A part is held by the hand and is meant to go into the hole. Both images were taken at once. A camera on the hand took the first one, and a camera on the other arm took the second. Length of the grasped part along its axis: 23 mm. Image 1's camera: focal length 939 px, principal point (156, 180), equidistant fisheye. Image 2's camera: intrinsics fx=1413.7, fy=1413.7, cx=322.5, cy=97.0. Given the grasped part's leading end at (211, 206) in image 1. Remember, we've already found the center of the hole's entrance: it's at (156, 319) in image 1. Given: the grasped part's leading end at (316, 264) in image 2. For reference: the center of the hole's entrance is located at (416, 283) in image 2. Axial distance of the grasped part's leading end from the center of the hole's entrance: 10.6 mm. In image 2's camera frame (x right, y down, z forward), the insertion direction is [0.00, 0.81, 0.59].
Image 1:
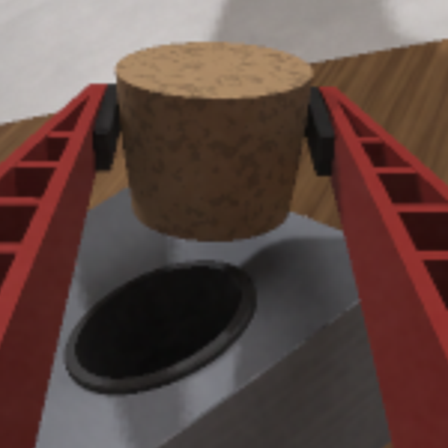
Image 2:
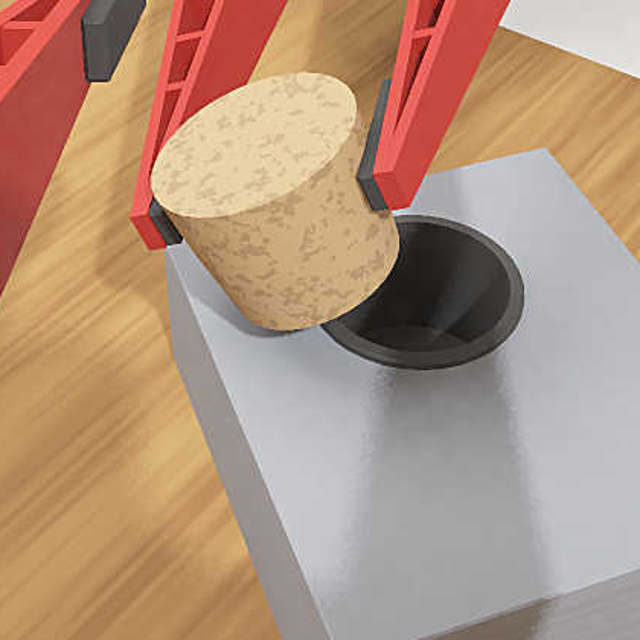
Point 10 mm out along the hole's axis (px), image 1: (132, 267)

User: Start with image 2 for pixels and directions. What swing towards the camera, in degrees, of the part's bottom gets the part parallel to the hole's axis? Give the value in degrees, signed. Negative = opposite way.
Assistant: -1

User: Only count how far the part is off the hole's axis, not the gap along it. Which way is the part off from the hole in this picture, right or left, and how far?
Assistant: Left, 14.6 mm
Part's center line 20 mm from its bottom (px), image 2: (260, 157)
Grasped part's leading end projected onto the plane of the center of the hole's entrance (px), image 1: (233, 260)
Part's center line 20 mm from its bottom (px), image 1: (213, 85)

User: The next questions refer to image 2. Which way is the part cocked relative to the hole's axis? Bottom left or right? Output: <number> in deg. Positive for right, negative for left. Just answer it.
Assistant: 22

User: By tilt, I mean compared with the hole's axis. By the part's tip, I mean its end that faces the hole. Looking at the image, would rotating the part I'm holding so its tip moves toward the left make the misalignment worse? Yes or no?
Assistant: No

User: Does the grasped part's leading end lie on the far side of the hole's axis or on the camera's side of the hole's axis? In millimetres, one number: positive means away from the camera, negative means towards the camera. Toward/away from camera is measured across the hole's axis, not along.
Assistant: -8.1
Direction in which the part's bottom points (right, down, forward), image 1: [0.00, 0.92, 0.40]
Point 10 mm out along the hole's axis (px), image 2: (419, 233)
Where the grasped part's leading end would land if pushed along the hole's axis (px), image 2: (316, 318)
